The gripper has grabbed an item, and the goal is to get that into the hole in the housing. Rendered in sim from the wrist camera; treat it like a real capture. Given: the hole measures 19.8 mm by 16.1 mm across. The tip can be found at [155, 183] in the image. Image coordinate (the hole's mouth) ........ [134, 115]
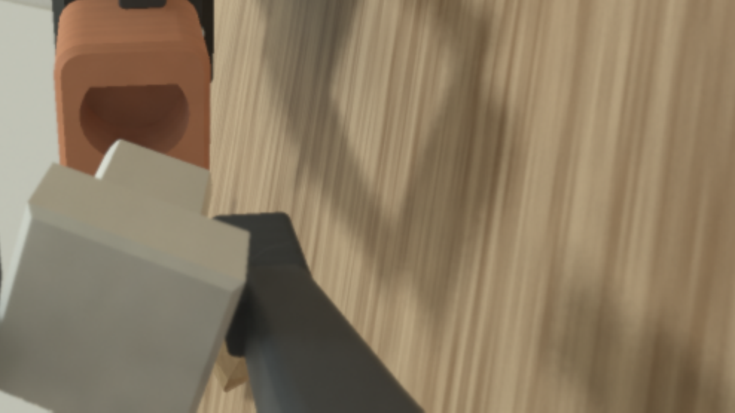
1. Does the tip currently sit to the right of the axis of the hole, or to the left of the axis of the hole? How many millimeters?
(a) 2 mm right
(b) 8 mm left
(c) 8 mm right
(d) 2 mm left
a
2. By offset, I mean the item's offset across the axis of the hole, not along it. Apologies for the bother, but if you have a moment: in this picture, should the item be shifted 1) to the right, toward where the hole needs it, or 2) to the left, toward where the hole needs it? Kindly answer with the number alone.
2
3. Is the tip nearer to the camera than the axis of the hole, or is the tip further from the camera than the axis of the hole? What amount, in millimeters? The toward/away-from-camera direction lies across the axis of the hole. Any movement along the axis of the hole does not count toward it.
nearer, 2 mm
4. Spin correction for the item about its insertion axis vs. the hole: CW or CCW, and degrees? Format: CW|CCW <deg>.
CCW 16.9
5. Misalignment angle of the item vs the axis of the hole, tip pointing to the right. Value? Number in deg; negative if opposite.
11.3
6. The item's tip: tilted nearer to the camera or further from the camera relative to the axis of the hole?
further
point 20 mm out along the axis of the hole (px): [139, 181]
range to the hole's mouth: 15.2 cm
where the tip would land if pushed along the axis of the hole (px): [147, 106]
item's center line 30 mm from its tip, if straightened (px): [170, 331]
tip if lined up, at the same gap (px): [140, 194]
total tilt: 15.2°
